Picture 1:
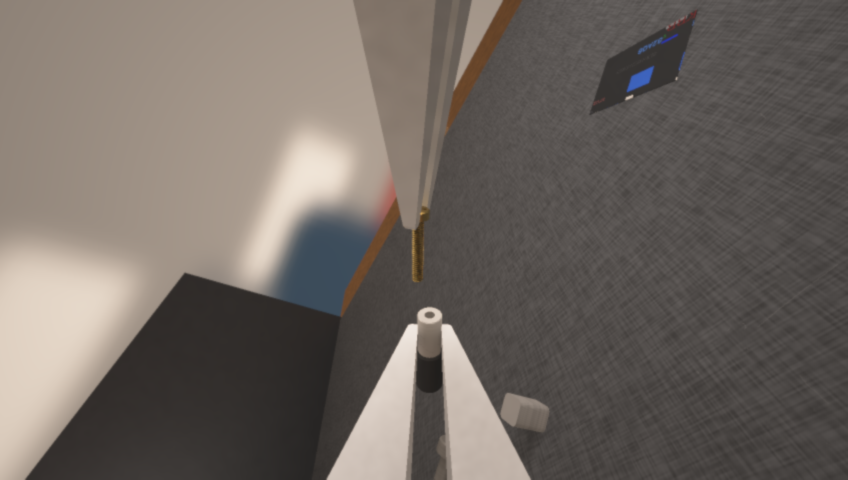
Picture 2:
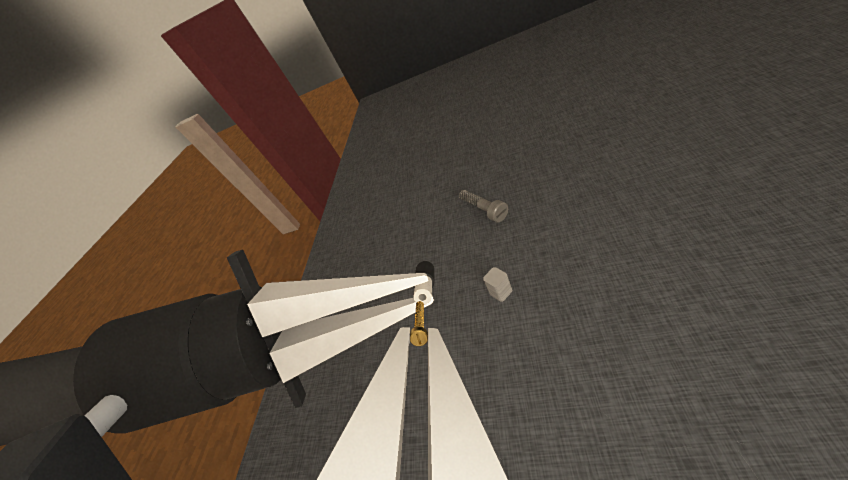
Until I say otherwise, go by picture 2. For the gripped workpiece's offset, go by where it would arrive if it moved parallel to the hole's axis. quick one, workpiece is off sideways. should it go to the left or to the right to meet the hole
to the right

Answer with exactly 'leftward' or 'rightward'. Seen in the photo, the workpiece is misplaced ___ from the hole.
leftward

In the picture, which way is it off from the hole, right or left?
left

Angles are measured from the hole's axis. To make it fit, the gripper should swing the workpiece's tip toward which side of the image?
Right

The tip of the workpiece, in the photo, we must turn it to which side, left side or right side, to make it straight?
right

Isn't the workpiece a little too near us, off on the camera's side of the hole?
Yes

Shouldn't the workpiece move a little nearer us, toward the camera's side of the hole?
No
